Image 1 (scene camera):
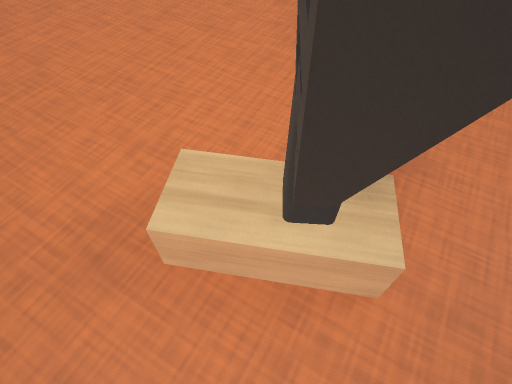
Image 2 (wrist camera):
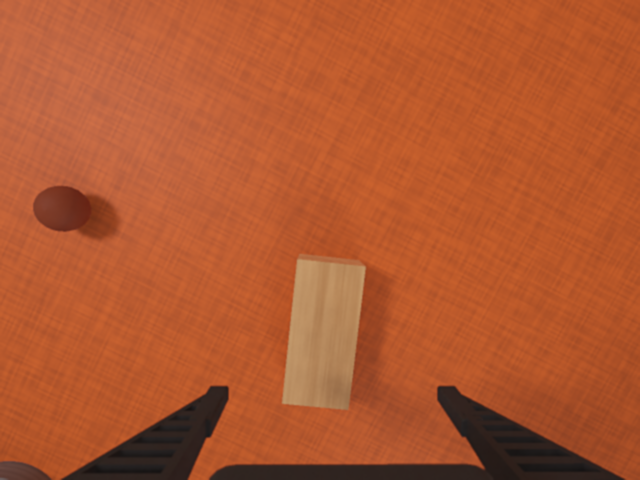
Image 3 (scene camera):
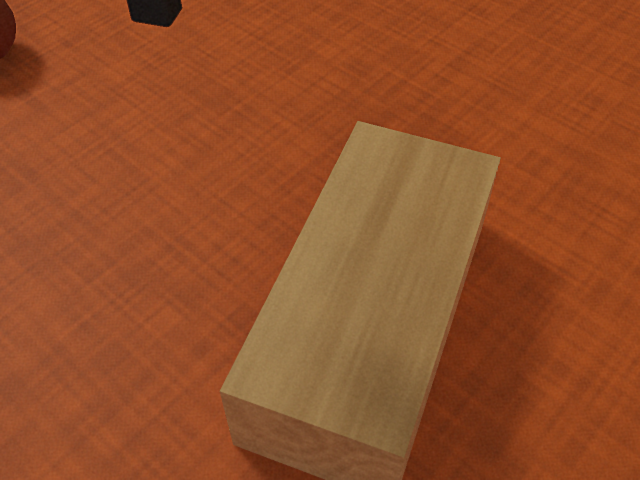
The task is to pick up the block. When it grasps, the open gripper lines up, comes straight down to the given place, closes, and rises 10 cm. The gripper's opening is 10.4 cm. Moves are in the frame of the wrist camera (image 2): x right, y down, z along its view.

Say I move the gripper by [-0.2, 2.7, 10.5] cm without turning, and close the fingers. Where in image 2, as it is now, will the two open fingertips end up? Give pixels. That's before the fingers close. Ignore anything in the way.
[261, 365] and [388, 366]

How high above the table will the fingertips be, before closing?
0.7 cm

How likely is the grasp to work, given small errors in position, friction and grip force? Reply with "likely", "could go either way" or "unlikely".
likely
